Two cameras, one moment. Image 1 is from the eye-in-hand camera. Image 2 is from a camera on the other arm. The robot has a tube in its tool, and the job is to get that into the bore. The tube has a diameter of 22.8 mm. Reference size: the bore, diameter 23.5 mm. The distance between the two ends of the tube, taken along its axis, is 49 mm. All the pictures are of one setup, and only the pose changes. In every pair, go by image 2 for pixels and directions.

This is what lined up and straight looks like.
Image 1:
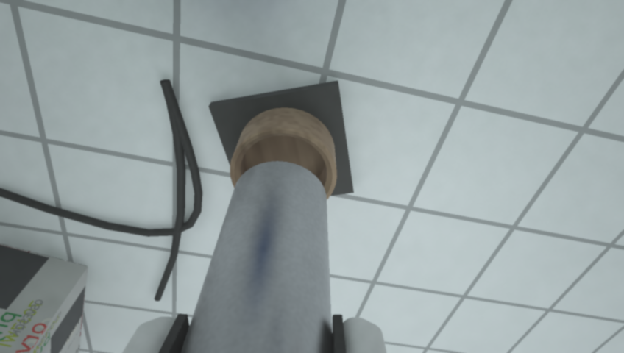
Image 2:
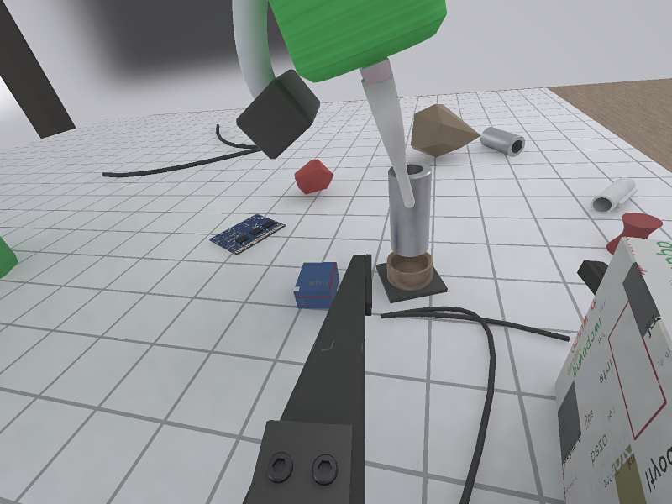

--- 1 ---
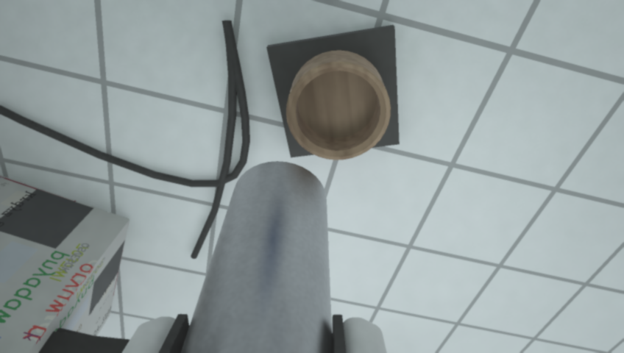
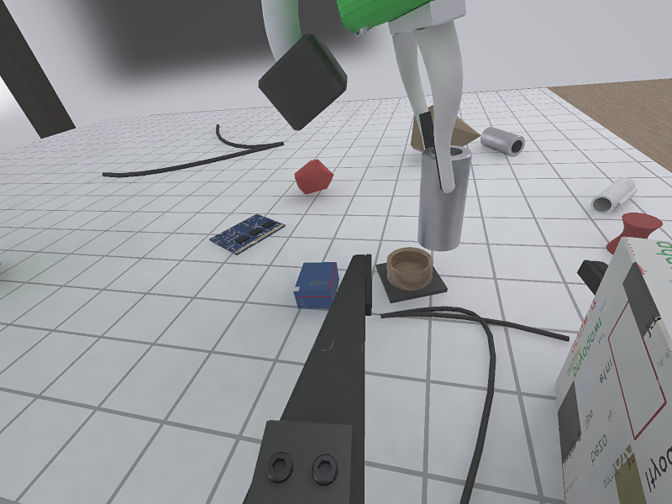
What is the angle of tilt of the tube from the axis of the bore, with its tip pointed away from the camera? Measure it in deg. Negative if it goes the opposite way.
-2

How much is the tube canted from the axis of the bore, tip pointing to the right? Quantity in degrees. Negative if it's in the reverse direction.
-2
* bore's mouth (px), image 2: (409, 259)
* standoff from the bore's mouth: 22 mm

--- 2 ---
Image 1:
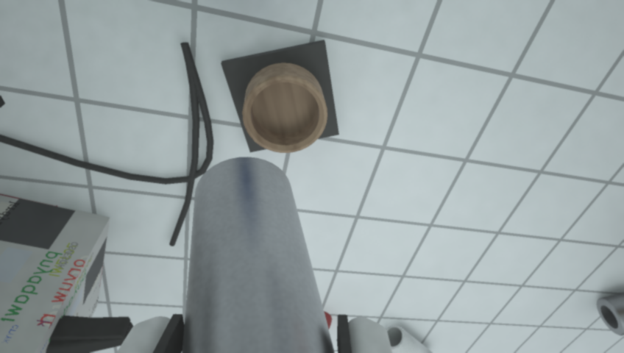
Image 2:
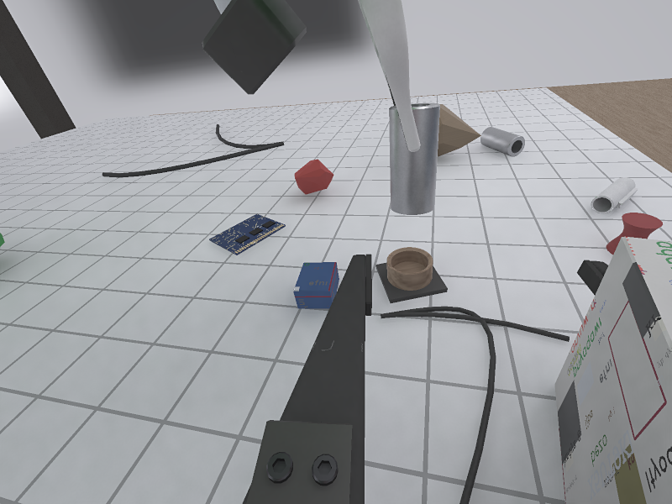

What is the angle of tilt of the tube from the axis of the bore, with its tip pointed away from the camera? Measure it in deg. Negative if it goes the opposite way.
-7

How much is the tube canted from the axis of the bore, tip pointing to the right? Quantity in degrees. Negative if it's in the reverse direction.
-1
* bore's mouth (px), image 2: (409, 259)
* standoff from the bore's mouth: 43 mm

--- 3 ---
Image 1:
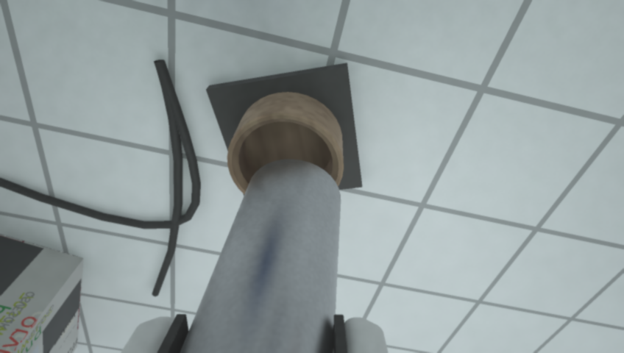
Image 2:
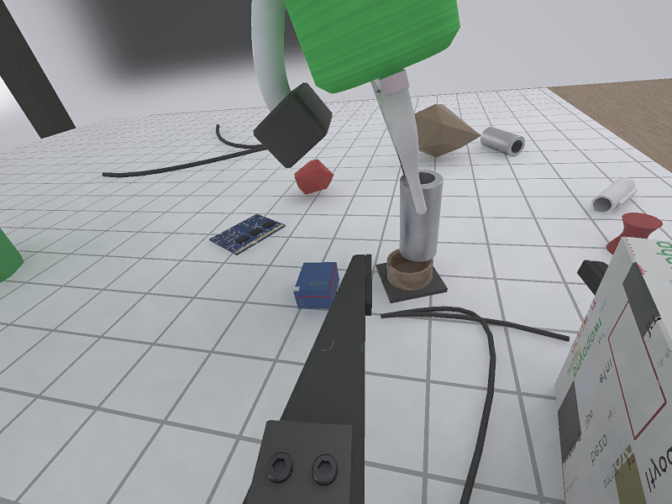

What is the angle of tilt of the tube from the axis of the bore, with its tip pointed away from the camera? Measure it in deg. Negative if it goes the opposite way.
+3

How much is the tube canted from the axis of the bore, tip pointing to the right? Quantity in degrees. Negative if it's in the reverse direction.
-1
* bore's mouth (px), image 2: (409, 259)
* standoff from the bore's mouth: 5 mm

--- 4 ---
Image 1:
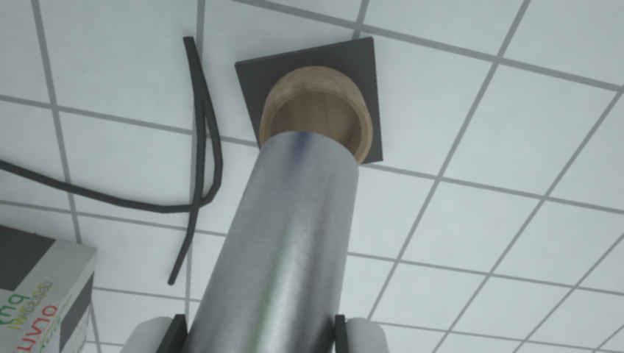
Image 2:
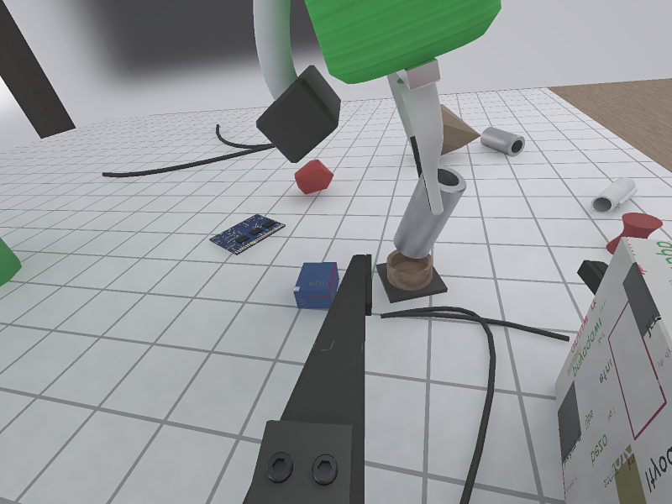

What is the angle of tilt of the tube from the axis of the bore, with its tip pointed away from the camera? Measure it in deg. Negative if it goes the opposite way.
+10

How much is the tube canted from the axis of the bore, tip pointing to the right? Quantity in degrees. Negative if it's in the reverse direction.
-19
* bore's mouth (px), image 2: (409, 259)
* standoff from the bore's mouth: 13 mm

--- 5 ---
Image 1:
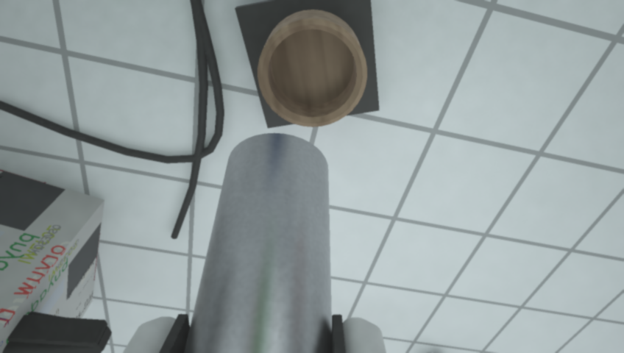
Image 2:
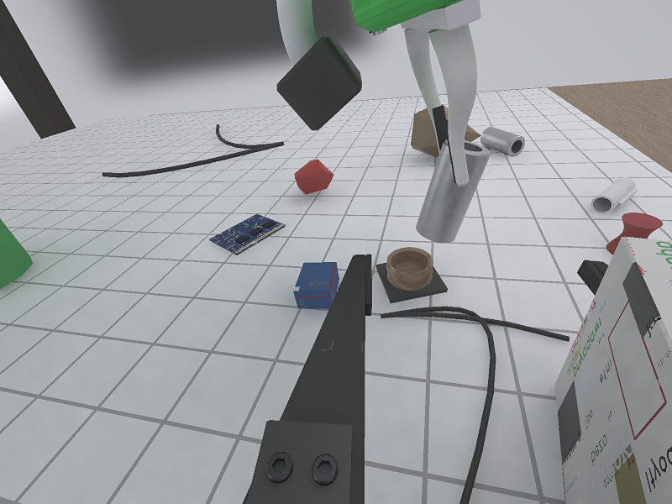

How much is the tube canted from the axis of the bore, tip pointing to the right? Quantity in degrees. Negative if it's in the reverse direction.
-15
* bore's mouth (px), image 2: (409, 259)
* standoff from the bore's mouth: 24 mm
